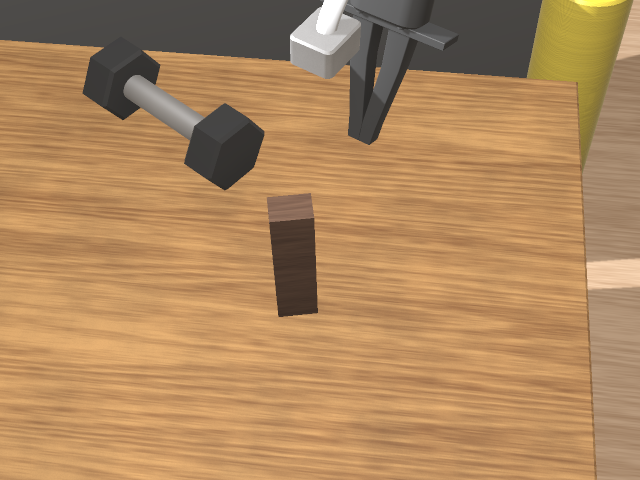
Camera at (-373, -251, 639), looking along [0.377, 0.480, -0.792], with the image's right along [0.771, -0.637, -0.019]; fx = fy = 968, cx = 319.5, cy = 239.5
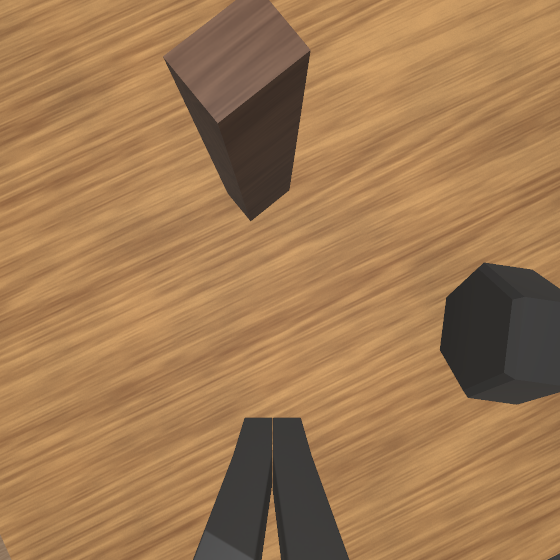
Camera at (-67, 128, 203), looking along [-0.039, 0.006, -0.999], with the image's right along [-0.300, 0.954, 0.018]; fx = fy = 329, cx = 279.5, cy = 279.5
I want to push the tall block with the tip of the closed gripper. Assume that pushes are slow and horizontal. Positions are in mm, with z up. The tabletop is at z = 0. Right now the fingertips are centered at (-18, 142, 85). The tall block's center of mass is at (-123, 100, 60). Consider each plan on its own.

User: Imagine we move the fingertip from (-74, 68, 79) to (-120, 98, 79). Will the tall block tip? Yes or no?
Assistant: Yes

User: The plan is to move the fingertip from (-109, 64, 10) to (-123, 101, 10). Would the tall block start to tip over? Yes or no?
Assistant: No
